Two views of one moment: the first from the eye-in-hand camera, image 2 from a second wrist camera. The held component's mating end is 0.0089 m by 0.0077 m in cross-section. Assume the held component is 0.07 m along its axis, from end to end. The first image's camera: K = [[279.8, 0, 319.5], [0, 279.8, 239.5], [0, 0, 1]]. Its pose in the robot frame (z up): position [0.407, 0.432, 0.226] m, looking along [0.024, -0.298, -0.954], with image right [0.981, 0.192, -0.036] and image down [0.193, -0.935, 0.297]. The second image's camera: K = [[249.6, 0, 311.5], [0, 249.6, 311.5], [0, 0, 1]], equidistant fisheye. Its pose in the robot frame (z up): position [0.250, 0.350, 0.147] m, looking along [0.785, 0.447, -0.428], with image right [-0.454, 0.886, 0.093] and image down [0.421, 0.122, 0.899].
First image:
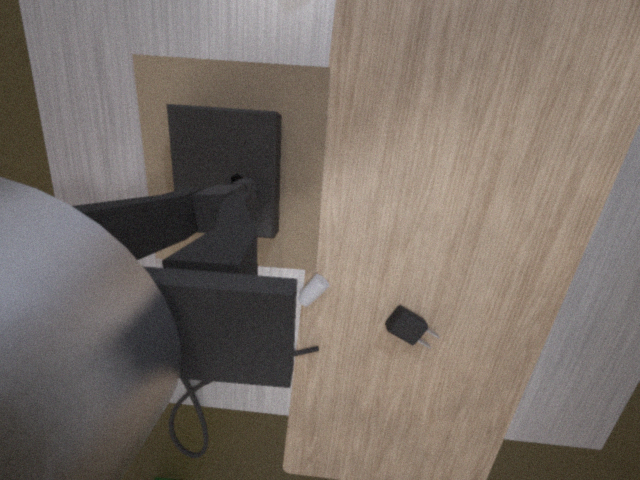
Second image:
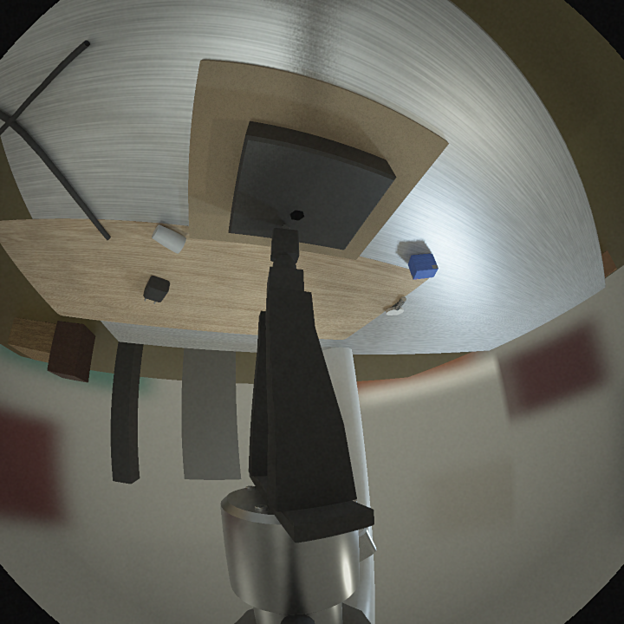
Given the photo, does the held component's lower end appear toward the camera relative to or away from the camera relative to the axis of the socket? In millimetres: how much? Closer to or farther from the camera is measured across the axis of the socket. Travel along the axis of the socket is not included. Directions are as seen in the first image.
8 mm toward
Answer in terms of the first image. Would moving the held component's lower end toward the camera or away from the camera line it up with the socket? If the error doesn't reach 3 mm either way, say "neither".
Away
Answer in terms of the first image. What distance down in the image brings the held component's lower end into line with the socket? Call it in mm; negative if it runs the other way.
-9
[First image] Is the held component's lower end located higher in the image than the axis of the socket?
No
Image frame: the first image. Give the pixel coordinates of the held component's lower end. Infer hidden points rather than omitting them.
(251, 188)
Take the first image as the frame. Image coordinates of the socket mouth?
(237, 180)
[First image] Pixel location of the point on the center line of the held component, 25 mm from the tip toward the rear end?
(240, 195)
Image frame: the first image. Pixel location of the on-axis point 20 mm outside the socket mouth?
(227, 183)
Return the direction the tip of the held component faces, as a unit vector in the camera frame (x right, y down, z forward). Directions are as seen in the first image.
[0.04, -0.34, 0.94]
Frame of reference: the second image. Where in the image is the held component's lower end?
(285, 226)
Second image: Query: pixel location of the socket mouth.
(297, 215)
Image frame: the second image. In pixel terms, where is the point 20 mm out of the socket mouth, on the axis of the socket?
(299, 238)
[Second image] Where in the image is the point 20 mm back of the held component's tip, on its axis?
(284, 248)
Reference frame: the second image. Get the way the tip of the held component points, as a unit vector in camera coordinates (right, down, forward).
[-0.05, -0.89, 0.45]
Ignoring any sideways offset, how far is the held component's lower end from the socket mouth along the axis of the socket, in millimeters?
1 mm
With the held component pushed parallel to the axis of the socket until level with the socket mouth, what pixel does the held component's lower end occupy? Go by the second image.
(285, 225)
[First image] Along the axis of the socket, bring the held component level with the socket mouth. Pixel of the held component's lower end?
(251, 188)
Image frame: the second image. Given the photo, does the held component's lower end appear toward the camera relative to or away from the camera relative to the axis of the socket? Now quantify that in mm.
8 mm away
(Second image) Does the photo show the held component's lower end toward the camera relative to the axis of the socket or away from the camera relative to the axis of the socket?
Away
